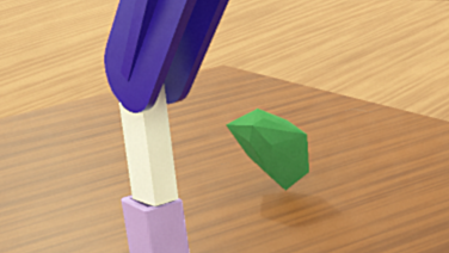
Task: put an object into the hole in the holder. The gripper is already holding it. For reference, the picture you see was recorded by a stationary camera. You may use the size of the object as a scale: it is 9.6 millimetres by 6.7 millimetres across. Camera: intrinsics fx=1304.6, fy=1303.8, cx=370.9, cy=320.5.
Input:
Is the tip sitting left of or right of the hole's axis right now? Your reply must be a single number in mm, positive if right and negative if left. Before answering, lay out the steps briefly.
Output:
Tip at (155, 198), hole at (151, 198)
Gap along the axis ≈ 0.6 mm
Pushed straight in, it lands at (155, 200)
Its miss has a component of 4.1 px right
Scale that way ≈ 4.13 px/mm
Offset = 4.1 / 4.13 = 1.0 mm
Answer: 1.0

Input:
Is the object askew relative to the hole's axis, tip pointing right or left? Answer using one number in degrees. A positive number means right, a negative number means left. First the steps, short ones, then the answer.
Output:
Tip at (155, 198)
20 mm back along its center line: (144, 118)
If it were straight, that would be at (143, 118)
The difference has a component of 1.4 px right
At about 4.26 px/mm, that's 1.4 / 4.26 = 0.3 mm
Its top leans asin(0.3 / 20) = 1° that way, so its tip points left
Answer: -1

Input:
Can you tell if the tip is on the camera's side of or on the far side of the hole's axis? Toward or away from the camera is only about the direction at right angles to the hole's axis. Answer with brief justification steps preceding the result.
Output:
Tip at (155, 198), hole at (151, 198)
Gap along the axis ≈ 0.6 mm
Pushed straight in, it lands at (155, 200)
Its miss has a component of 2.7 px towards the camera
Scale that way ≈ 1.26 px/mm
Offset = 2.7 / 1.26 = 2.1 mm
Answer: Camera's side
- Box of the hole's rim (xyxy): [129, 190, 173, 207]
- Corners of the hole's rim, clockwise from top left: (129, 198), (154, 190), (173, 199), (147, 207)
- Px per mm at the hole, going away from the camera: 1.3
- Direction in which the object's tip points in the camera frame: [0.06, 0.91, 0.40]
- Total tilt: 1°
